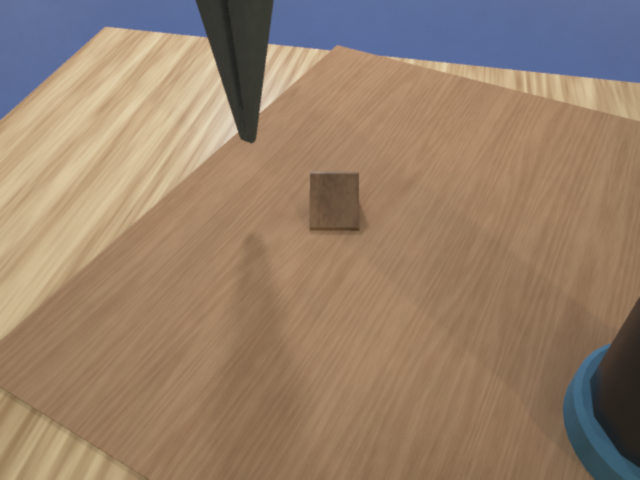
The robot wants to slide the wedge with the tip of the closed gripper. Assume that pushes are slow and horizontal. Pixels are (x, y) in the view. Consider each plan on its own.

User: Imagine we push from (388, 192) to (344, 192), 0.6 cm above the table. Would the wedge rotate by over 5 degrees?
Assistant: Yes

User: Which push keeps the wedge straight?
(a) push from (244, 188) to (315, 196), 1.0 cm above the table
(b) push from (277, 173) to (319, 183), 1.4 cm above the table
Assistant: (a)

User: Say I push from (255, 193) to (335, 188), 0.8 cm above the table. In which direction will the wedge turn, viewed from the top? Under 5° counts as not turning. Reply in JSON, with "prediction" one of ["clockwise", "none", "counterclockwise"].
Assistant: {"prediction": "clockwise"}

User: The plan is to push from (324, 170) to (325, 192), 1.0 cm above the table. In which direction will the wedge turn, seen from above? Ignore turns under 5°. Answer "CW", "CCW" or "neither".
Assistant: CCW

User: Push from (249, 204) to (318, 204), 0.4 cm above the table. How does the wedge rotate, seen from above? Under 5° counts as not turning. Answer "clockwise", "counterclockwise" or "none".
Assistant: none

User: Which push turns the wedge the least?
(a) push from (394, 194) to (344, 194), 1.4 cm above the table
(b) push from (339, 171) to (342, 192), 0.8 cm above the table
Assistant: (a)
